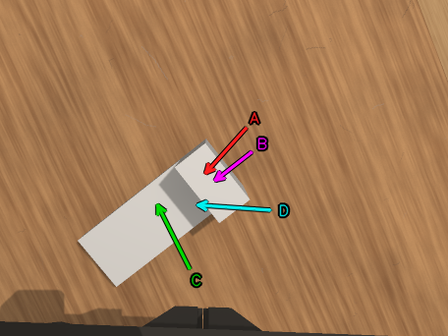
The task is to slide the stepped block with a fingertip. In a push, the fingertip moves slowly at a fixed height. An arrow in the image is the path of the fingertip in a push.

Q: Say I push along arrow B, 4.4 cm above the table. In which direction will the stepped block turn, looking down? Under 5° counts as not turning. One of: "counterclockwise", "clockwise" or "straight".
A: straight
